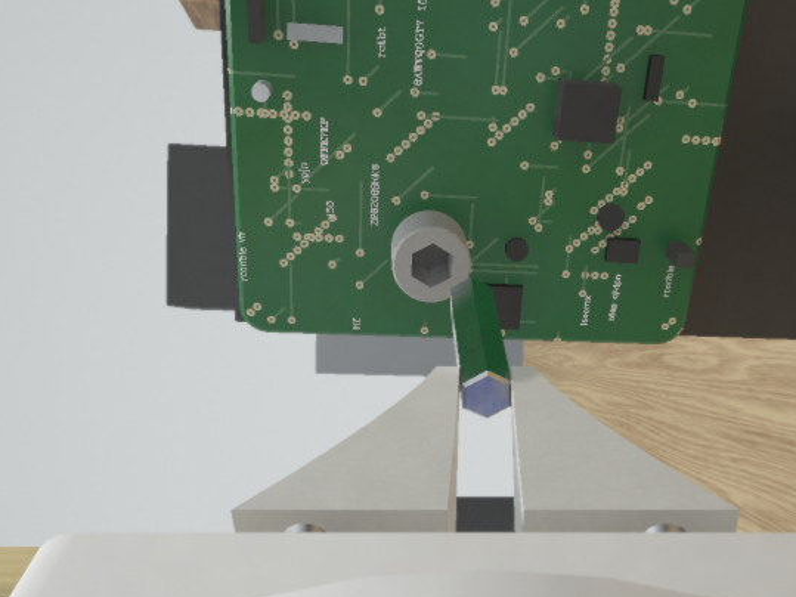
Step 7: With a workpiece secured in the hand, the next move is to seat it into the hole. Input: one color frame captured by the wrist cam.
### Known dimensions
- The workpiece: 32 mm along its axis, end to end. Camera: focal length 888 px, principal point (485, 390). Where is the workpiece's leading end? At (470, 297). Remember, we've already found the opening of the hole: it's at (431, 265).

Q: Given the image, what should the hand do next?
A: Tilt the workpiece's back end 5° toward the viewer, pivoting on its tip. Twist it 5° clockwise, as seen from its back end. Shift the workpiece 5.7 mm to the left and 3.0 mm toward the viewer. Then guide it straight in.

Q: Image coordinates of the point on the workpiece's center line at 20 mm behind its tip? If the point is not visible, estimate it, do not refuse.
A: (480, 355)

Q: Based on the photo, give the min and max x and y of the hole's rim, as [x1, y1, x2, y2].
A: [411, 244, 452, 286]

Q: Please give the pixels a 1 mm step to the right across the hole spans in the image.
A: 5.4

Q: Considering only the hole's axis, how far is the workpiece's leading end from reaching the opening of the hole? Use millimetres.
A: 11.7 mm

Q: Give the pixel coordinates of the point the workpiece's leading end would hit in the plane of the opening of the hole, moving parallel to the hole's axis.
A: (464, 274)

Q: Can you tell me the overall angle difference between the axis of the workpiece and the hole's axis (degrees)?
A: 5
